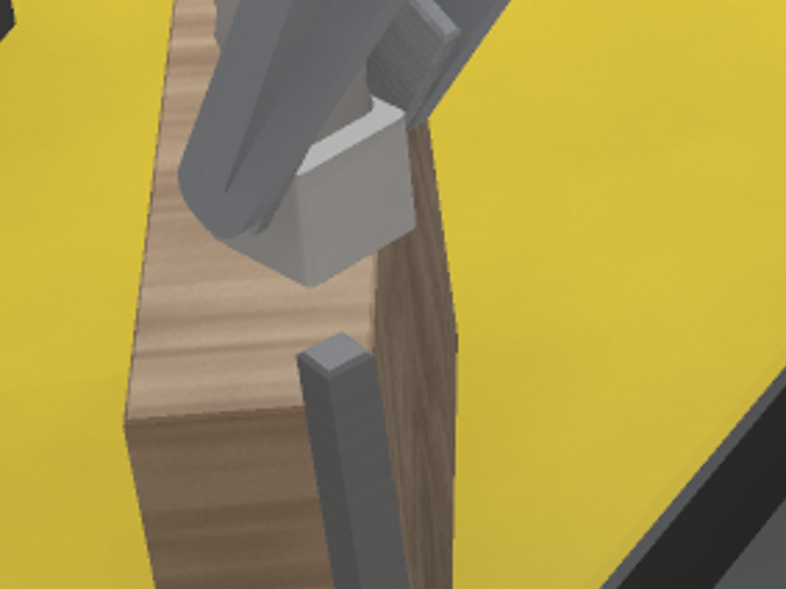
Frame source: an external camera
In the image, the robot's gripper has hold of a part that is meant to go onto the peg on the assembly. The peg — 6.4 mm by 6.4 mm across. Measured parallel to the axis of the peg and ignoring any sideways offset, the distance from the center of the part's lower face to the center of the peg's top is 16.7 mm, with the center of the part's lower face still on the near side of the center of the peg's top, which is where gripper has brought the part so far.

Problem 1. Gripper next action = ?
Turn the part 9° clockwise, as seen from its upper end. Then slide it straight on.
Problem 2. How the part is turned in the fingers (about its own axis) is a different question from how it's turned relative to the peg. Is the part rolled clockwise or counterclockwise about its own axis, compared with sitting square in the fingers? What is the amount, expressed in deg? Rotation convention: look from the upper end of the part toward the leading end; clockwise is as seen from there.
0°
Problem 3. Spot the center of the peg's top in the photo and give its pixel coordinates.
(334, 351)
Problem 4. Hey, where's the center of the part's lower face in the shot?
(315, 232)
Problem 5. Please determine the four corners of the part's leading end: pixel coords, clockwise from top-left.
(208, 238), (319, 175), (420, 226), (310, 292)
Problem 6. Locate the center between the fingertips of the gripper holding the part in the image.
(295, 161)
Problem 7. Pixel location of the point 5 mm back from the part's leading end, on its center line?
(310, 195)
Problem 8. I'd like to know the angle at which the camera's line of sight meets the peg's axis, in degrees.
53
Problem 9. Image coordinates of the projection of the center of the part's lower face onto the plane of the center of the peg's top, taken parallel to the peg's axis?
(334, 351)
